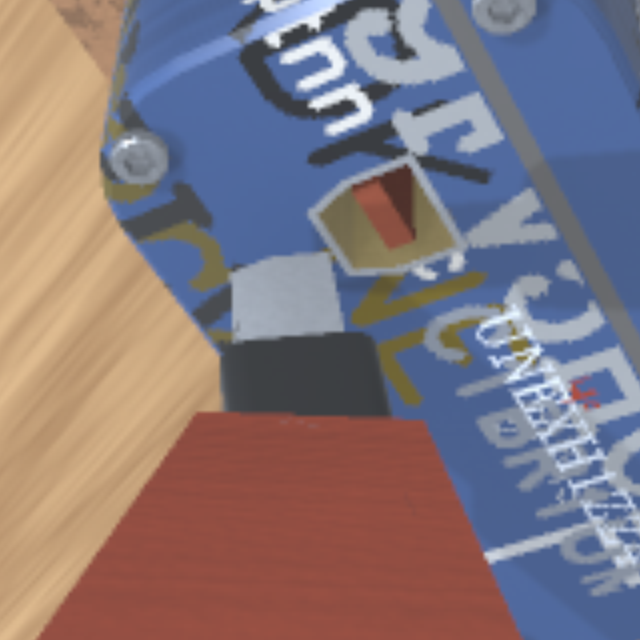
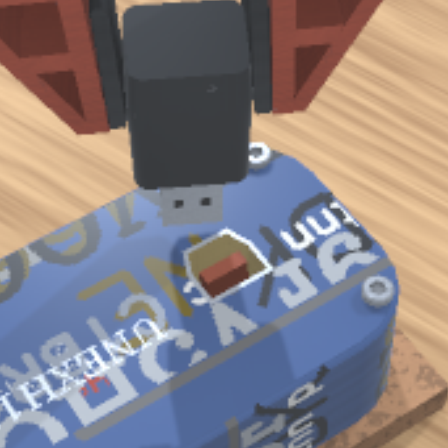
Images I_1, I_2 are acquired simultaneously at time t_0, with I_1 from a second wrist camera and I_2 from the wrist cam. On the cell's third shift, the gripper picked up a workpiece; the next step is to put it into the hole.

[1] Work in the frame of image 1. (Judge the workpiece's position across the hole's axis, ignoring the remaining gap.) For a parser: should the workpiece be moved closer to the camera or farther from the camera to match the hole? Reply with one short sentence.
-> It should be moved closer to the camera.

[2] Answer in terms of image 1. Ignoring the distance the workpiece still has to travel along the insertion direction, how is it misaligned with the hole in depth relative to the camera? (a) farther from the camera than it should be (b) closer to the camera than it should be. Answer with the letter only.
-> a

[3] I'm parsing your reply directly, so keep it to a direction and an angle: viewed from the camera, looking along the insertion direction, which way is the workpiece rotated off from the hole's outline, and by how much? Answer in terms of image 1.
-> clockwise 27.6°

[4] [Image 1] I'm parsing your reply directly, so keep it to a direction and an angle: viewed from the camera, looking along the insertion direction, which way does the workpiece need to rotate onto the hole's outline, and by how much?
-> counterclockwise 27.6°

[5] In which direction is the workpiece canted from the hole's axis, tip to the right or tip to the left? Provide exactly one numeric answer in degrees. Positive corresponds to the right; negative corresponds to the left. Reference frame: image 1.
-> -8.5

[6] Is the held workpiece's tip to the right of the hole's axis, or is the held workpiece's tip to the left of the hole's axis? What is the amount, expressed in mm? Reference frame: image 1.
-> left, 7.6 mm
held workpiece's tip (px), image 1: (279, 295)
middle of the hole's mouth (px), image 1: (383, 223)
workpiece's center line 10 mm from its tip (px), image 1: (295, 386)
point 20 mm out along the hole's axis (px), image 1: (383, 416)
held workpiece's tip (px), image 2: (190, 201)
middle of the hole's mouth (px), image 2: (223, 263)
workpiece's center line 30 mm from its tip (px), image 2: (186, 64)
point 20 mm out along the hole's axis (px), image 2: (216, 164)
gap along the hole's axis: 4.3 mm
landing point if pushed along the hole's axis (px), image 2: (192, 221)
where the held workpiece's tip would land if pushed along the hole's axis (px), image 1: (282, 257)

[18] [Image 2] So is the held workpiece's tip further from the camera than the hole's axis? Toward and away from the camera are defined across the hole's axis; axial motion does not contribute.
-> yes

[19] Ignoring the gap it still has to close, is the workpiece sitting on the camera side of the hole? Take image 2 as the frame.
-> No
